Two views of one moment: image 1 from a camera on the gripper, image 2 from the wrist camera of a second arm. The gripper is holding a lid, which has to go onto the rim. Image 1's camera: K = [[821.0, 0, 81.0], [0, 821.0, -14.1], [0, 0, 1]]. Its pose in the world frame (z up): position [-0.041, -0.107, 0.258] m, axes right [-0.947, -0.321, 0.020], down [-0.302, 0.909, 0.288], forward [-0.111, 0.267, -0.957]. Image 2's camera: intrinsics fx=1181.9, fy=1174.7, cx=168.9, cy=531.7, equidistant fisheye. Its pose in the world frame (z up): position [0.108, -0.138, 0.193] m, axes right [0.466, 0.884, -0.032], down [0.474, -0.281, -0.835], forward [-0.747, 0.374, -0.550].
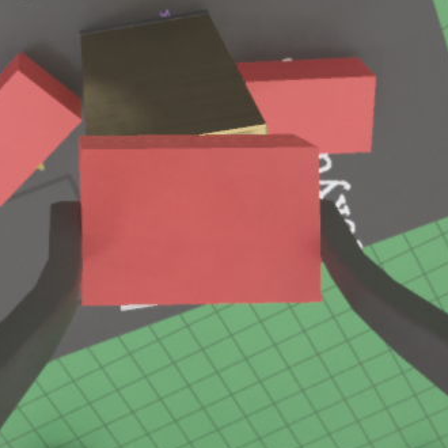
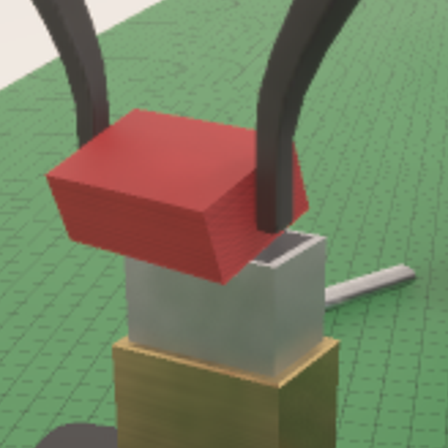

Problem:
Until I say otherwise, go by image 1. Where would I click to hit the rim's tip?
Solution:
[200, 253]
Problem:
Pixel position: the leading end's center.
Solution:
[187, 204]
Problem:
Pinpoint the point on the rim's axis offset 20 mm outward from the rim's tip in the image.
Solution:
[217, 317]
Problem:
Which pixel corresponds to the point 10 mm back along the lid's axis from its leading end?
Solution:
[195, 216]
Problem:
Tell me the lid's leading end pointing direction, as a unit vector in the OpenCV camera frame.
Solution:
[-0.02, 0.04, 1.00]
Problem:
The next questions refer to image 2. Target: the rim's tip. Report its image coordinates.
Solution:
[224, 236]
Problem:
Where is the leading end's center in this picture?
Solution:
[186, 225]
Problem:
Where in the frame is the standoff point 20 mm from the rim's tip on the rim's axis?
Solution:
[223, 147]
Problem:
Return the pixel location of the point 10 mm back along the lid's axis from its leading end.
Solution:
[174, 183]
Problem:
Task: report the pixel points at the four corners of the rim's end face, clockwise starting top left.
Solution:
[123, 238], [180, 210], [326, 236], [275, 267]
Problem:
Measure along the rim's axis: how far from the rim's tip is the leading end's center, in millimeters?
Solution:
8.0 mm
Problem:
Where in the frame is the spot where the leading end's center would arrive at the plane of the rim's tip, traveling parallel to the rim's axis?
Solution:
[187, 262]
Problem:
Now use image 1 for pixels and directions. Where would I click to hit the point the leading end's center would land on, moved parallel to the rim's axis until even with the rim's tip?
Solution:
[181, 182]
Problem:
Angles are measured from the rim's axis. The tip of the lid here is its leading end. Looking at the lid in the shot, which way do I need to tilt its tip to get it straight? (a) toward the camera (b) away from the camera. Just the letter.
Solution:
a
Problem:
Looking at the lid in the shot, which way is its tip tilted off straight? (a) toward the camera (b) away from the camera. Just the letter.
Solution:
b
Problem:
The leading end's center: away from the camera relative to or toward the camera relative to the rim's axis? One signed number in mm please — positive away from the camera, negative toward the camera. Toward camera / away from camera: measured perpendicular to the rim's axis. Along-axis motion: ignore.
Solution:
-17.2
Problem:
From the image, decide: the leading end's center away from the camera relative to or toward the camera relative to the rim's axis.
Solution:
Toward
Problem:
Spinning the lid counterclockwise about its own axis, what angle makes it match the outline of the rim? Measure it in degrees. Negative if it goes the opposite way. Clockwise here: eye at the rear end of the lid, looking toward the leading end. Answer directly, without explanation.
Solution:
10
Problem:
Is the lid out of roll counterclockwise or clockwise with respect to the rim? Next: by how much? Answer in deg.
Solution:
10° clockwise
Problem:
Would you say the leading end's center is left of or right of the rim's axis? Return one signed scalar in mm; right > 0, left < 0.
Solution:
-0.2
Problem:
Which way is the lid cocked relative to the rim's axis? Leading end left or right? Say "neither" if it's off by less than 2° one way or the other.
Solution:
Left
